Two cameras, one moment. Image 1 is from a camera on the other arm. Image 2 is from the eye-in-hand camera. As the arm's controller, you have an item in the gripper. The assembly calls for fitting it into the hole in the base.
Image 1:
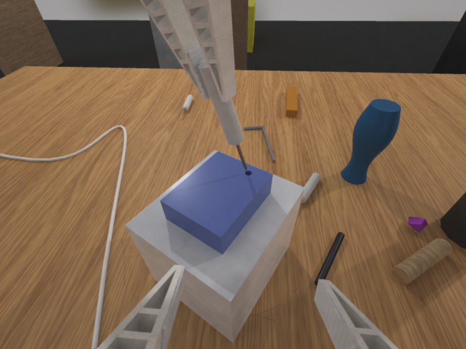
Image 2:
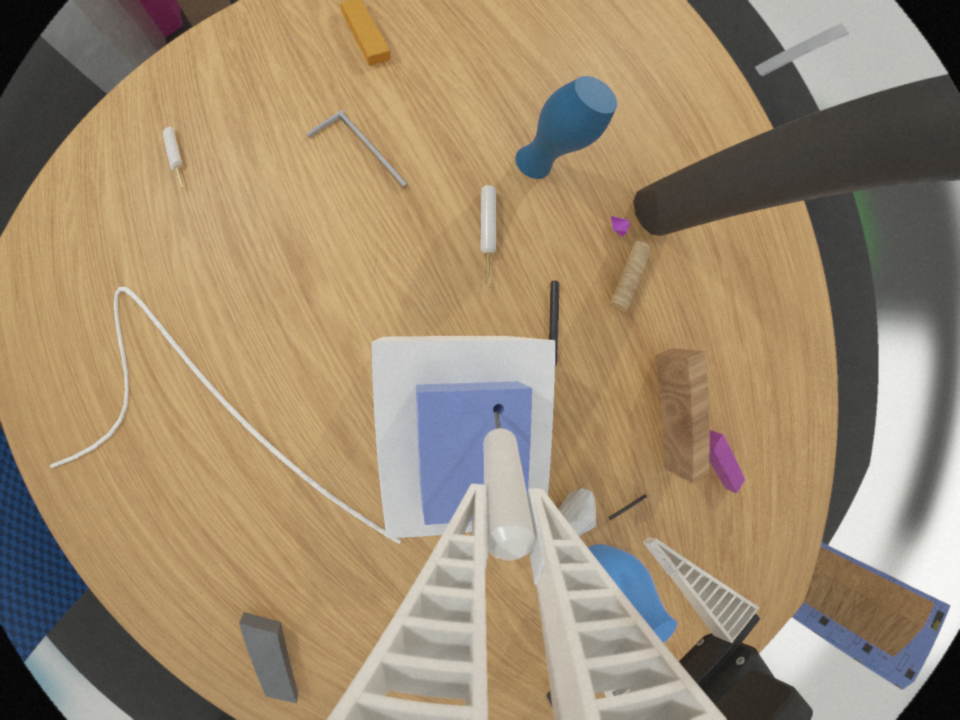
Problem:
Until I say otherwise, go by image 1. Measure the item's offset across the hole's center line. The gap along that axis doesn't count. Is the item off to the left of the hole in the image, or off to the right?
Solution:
It's off to the left.

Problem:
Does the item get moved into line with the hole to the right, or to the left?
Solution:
right

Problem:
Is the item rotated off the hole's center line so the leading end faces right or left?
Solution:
right

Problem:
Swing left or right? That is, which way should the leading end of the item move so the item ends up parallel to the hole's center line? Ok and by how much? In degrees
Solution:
16° left

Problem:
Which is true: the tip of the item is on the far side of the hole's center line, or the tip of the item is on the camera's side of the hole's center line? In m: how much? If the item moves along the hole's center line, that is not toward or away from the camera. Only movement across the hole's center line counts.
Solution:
0.000 m

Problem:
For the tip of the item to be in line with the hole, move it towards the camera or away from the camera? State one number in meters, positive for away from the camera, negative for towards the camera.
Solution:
0.000

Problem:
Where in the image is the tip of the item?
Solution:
(246, 170)

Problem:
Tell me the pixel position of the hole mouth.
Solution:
(248, 173)

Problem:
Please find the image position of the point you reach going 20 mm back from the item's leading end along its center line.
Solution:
(238, 147)

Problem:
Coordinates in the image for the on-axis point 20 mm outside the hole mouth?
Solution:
(249, 149)

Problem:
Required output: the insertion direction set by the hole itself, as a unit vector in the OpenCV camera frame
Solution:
[0.01, 0.72, 0.69]

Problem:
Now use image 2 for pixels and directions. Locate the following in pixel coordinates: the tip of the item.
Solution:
(496, 411)

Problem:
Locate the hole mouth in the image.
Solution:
(498, 409)

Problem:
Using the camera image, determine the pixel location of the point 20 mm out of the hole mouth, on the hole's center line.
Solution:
(514, 422)

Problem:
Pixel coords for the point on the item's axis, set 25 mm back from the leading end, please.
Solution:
(499, 440)

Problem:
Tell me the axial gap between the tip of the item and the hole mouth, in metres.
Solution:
0.002

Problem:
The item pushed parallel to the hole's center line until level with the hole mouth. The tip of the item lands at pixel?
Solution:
(495, 410)

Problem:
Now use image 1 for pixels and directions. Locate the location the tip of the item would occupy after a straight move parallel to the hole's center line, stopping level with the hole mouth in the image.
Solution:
(246, 172)
